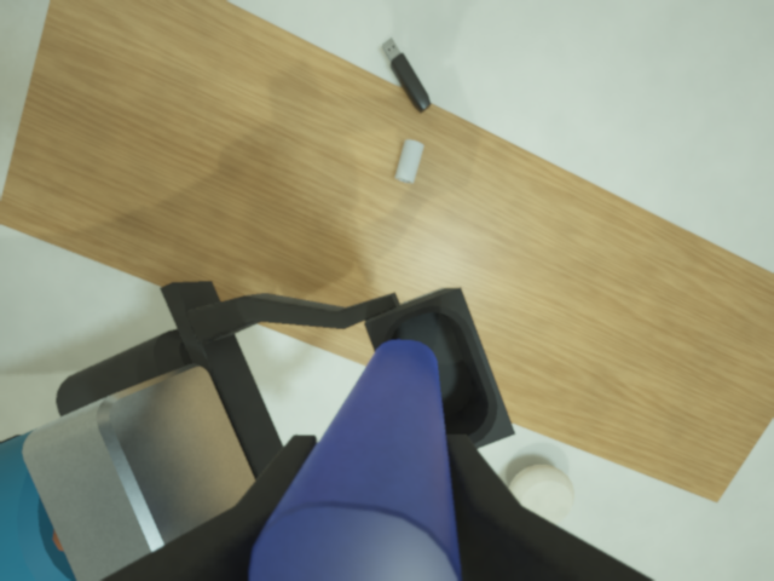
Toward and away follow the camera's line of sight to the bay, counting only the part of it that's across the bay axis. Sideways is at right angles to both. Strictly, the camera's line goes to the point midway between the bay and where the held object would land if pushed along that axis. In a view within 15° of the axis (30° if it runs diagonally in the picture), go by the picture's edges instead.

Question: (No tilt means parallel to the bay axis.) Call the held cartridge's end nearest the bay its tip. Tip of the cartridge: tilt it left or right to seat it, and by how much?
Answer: Left by 8.3°
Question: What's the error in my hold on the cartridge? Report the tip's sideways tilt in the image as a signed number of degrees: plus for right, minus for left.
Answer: 8.3°
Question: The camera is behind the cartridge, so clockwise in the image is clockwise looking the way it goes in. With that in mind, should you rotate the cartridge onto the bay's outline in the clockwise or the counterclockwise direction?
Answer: Rotate it in the counterclockwise direction.
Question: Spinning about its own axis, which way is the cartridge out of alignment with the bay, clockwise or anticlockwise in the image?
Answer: It's out clockwise.
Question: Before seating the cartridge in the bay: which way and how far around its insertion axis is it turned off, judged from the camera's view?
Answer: clockwise 22.2°
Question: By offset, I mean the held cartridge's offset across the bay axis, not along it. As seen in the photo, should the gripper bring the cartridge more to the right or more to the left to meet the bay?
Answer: It should bring it more to the right.
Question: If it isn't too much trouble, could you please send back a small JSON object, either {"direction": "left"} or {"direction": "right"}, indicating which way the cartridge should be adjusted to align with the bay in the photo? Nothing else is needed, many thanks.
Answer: {"direction": "right"}
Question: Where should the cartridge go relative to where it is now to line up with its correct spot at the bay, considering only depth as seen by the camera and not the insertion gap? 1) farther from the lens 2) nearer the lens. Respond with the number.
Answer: 2
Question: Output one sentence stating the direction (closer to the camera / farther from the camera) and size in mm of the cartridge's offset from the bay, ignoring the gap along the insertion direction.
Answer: The cartridge is 0.7 mm farther from the camera.
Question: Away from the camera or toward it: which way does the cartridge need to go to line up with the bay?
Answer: toward
